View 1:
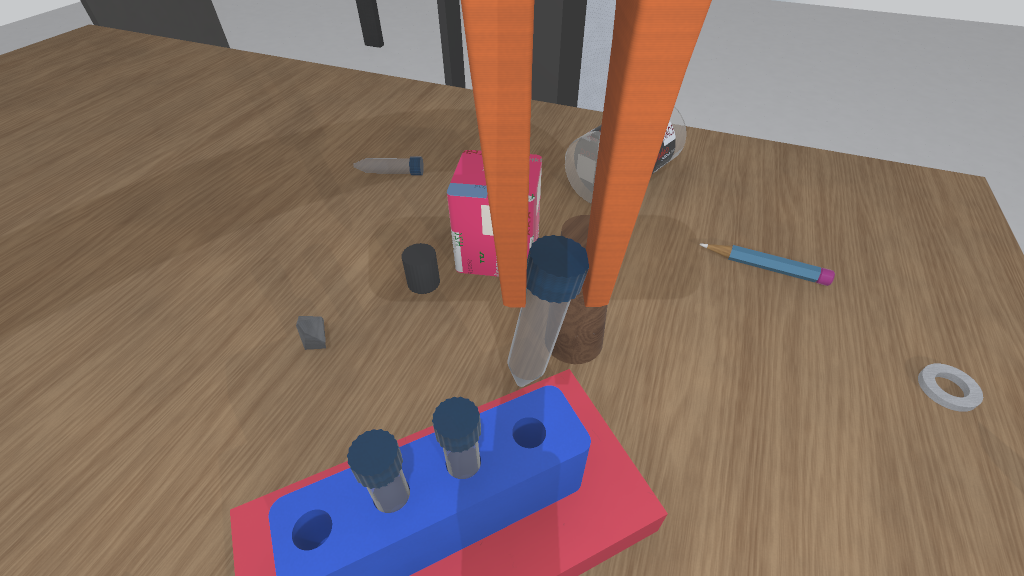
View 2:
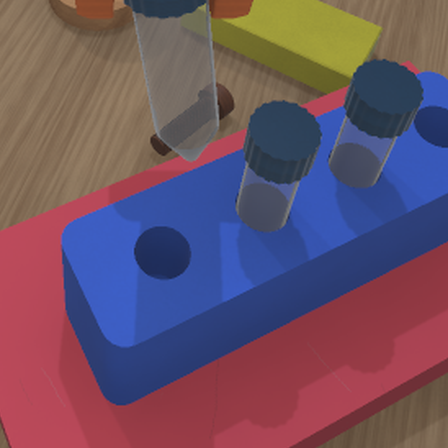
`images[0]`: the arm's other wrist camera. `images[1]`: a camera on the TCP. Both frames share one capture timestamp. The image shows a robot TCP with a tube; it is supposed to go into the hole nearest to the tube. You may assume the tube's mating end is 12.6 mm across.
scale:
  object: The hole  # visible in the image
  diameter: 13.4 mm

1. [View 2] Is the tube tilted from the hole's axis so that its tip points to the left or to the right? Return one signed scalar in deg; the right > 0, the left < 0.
9
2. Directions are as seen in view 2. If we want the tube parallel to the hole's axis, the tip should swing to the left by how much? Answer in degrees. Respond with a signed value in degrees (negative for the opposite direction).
9
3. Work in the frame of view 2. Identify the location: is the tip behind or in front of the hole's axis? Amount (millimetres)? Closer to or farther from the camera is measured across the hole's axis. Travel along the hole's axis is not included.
2.8 mm behind
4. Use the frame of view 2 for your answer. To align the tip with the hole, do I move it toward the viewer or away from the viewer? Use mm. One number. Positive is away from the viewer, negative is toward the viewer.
-2.8
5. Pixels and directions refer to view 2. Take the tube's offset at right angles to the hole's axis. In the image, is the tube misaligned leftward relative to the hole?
No
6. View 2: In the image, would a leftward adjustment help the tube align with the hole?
Yes
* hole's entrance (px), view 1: (529, 432)
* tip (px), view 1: (520, 382)
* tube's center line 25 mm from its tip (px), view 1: (534, 337)
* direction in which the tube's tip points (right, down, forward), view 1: [-0.16, 0.68, 0.72]
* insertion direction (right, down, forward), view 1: [0.00, 0.70, 0.72]
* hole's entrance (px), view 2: (162, 252)
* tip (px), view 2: (190, 154)
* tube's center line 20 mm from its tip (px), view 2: (182, 94)
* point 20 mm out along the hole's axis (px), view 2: (168, 209)
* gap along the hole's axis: 38.0 mm
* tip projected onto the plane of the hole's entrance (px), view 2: (177, 243)
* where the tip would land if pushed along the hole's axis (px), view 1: (520, 437)
